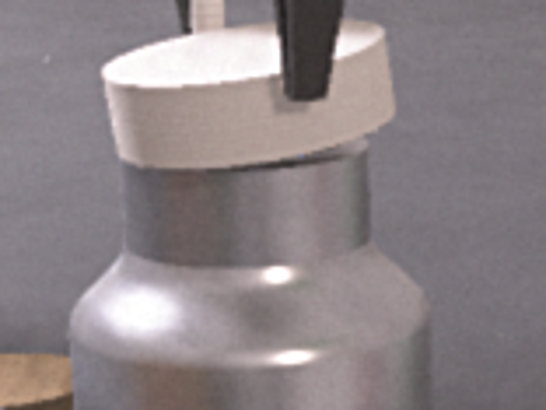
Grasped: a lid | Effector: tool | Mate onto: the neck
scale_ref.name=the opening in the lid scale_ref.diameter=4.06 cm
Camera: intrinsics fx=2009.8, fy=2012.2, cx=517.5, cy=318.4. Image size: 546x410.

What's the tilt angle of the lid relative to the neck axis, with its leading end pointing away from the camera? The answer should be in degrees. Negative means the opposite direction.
+2
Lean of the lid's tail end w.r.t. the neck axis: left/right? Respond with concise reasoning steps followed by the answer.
Leading end at (257, 130)
10 mm back along its center line: (247, 67)
If it were straight, that would be at (255, 66)
The difference has a component of 8.1 px left
At about 6.54 px/mm, that's 8.1 / 6.54 = 1.2 mm
Its tail end leans asin(1.2 / 10) = 7° that way, so its leading end points right
=> Left
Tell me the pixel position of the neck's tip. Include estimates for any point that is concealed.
(244, 140)
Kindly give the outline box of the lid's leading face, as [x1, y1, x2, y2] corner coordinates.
[118, 95, 394, 170]
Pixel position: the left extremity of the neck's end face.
(124, 144)
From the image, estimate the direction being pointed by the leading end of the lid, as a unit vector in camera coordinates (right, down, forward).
[0.12, 0.94, 0.33]
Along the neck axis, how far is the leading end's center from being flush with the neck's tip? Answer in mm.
2.9 mm
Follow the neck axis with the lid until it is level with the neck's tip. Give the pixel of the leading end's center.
(258, 149)
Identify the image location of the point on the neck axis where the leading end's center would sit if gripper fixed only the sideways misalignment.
(244, 122)
